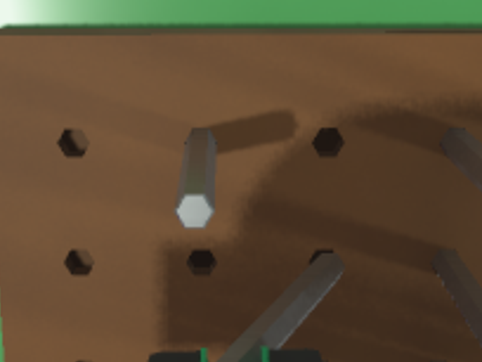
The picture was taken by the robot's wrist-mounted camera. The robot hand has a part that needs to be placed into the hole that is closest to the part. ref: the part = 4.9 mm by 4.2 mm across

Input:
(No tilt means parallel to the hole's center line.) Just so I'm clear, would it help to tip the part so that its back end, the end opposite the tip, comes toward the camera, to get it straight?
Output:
No
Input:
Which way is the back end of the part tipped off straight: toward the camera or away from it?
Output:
The back end is tipped toward the camera.
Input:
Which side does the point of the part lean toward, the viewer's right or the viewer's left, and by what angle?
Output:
The viewer's right, 17°
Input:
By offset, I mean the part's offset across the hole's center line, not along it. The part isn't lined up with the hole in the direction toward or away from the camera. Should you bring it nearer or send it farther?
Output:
Farther
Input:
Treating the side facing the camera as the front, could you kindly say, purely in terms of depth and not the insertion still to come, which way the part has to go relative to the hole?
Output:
Toward the back
